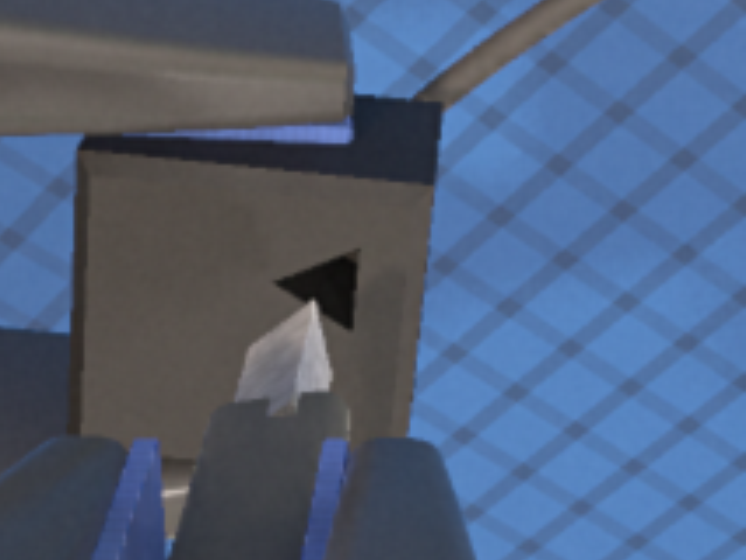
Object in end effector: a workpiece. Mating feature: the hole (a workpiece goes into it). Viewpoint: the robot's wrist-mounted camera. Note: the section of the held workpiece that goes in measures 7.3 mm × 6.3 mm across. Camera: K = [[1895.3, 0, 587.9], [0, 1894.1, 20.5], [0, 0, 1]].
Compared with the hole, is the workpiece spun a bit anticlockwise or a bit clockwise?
anticlockwise

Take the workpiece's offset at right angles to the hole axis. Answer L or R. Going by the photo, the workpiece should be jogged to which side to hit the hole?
R

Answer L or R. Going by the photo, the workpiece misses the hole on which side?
L

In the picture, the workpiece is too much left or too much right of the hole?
Too much left

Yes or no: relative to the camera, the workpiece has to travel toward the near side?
No

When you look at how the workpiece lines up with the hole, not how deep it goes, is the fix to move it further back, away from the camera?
Yes

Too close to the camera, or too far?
Too close.
